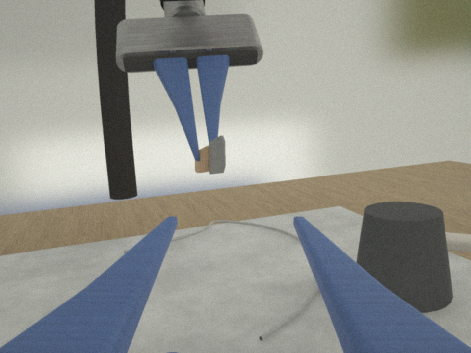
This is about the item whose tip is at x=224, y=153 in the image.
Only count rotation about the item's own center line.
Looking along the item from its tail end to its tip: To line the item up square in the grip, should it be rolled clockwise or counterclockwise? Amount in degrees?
5° clockwise

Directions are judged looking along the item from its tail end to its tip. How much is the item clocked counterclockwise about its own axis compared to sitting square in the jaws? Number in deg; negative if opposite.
5
